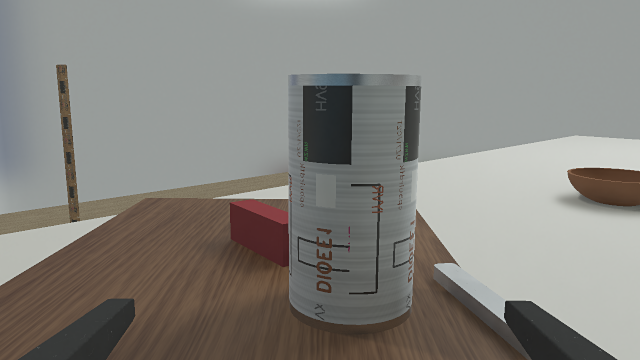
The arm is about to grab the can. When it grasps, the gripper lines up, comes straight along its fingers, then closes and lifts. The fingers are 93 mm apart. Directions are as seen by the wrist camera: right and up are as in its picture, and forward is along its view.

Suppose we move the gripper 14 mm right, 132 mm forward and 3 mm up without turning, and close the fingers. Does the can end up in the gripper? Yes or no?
Yes

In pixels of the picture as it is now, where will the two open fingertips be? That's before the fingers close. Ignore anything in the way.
(257, 235) and (436, 236)

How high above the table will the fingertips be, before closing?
40 mm

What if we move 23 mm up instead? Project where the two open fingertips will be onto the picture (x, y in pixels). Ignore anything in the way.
(134, 214) and (504, 216)

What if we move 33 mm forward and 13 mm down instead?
(174, 320) and (465, 322)
